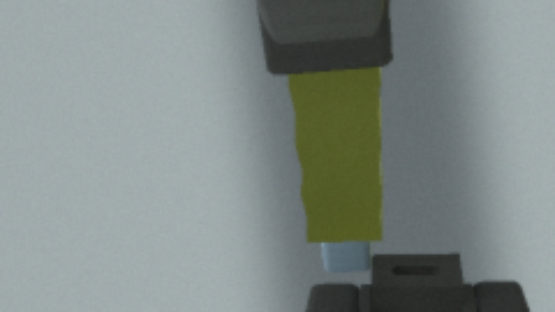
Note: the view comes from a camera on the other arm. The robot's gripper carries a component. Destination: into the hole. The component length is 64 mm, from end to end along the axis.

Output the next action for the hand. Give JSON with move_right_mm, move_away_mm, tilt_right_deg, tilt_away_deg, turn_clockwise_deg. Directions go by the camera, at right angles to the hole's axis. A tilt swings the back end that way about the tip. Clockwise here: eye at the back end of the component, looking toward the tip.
{"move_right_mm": 11.8, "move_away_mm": -0.7, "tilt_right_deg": 0, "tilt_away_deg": 21, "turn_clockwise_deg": 0}
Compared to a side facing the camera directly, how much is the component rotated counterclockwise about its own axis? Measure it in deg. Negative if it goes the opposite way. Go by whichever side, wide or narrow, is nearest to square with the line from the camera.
-3.5
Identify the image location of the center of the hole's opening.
[416, 270]
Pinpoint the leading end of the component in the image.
[347, 265]
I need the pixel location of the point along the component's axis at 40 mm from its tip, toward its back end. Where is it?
[337, 101]
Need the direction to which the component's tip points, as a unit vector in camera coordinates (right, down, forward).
[0.00, 0.61, 0.79]
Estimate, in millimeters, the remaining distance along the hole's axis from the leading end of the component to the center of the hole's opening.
0.6 mm
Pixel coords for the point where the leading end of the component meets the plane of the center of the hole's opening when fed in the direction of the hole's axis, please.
[347, 268]
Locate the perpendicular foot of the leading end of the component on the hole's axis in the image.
[416, 267]
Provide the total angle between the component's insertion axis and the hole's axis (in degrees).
21.2 degrees
